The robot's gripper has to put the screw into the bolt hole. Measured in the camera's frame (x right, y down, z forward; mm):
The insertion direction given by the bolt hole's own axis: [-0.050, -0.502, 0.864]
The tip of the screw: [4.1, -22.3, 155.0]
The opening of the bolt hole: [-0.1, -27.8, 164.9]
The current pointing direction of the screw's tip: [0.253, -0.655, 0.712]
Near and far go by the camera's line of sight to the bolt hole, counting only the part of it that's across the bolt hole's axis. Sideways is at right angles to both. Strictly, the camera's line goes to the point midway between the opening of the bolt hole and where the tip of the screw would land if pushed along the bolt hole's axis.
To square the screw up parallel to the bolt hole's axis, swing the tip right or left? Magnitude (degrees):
19° left
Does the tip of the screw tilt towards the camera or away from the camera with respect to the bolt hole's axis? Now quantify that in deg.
10° towards
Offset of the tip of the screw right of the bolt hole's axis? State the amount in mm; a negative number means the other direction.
3.6
